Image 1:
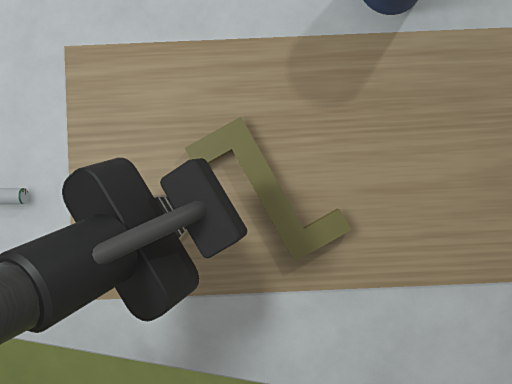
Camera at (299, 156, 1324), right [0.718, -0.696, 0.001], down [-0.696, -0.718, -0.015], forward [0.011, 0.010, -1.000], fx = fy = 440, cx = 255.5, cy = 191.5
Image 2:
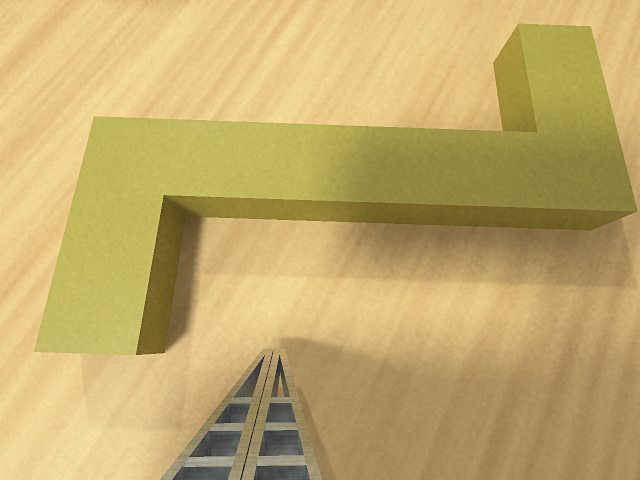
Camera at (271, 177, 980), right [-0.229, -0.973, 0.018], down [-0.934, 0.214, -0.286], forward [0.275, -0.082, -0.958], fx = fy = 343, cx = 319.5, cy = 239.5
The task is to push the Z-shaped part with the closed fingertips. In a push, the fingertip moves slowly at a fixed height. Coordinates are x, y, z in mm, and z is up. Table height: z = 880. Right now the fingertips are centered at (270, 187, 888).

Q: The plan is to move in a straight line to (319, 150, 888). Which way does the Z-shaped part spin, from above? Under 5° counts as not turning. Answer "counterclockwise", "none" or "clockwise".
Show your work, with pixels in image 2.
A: The push goes from (274, 355) to (365, 161).
In image 2, it goes mostly up.
The center of mass is at (354, 176).
The push's line passes through the center of mass.
Pushing up, through the center of mass, slides it with almost no turn.
Answer: none
